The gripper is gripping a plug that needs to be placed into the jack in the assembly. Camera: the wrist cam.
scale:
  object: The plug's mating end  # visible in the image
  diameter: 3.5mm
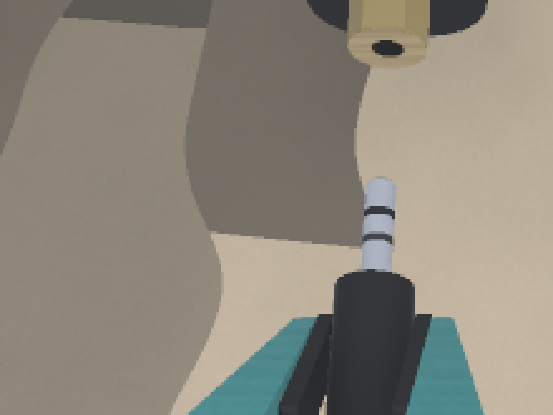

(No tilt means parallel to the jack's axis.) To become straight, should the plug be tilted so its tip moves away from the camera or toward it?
It should be tilted so its tip moves toward the camera.
